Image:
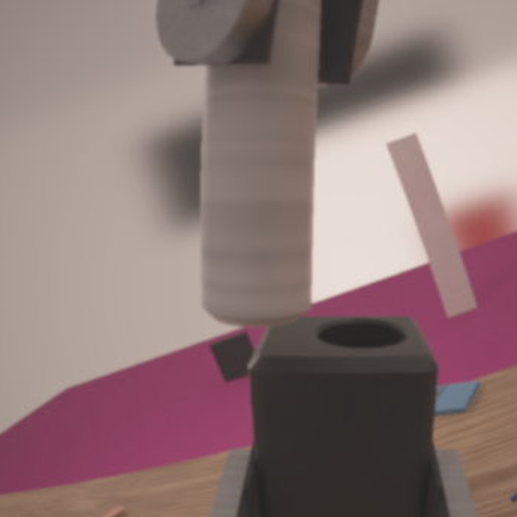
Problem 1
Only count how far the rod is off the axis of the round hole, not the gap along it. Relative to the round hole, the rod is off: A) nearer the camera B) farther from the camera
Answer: A
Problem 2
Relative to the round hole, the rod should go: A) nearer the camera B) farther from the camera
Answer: B
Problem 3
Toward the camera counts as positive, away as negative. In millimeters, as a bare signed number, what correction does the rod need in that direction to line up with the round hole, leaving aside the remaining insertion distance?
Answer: -22.8
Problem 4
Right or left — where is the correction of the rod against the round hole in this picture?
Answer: Right
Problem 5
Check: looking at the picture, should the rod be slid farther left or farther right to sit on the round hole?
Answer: Farther right
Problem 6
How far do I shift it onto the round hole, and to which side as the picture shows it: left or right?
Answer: 20.2 mm to the right
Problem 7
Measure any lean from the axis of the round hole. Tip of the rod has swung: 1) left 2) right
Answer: 1
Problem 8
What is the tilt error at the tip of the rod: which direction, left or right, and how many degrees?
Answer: Left, 2°
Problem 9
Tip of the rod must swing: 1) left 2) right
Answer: 2
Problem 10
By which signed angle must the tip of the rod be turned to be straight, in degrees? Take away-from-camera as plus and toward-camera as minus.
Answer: +2°
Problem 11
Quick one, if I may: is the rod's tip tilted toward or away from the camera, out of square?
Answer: Toward
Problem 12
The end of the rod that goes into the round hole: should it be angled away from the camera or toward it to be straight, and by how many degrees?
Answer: Away from the camera, 2°
